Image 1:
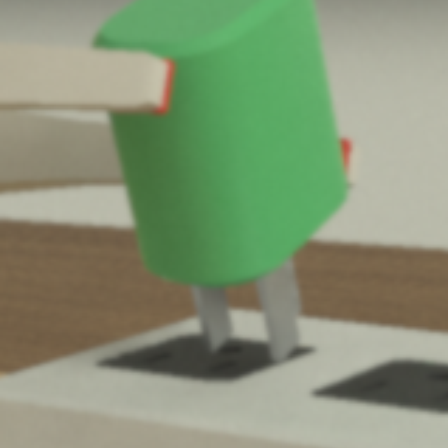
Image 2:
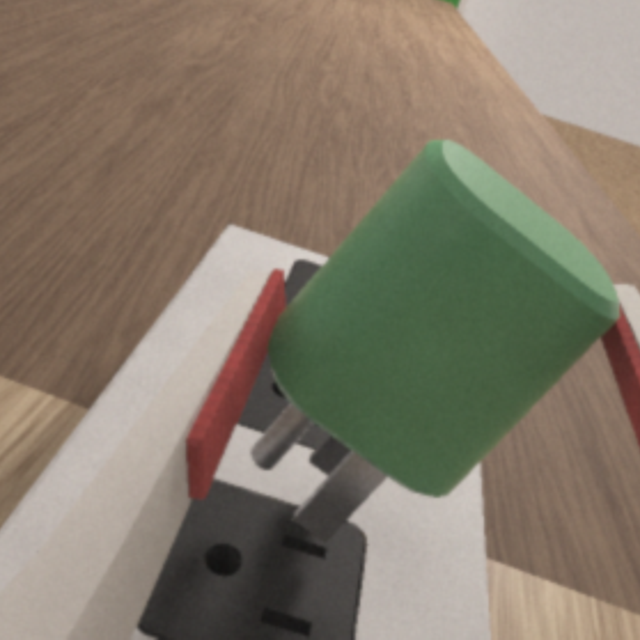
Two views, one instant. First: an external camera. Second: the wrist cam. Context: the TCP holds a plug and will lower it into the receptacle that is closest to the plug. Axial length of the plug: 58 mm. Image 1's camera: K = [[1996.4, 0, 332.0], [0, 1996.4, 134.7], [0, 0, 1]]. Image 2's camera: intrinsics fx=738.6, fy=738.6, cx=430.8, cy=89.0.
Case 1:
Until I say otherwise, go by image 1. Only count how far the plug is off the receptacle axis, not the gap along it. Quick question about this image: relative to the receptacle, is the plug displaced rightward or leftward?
It's displaced rightward.

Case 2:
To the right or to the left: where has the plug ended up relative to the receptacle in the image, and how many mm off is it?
To the right, 10.2 mm

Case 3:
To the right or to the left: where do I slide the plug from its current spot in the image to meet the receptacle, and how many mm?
To the left, 10.2 mm

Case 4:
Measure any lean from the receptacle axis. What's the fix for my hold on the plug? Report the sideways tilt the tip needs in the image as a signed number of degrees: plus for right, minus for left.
-10°

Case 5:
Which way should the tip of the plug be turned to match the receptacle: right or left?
Left

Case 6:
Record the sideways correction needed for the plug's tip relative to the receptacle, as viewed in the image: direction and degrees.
Left, 10°

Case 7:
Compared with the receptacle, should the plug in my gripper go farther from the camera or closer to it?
It should go farther from the camera.

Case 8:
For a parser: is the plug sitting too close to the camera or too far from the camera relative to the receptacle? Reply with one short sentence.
It is too close to the camera.

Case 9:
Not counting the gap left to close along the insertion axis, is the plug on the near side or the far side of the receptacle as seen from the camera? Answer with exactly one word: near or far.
near

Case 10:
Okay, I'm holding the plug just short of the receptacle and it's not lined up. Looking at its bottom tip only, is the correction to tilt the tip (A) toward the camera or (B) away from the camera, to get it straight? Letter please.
A
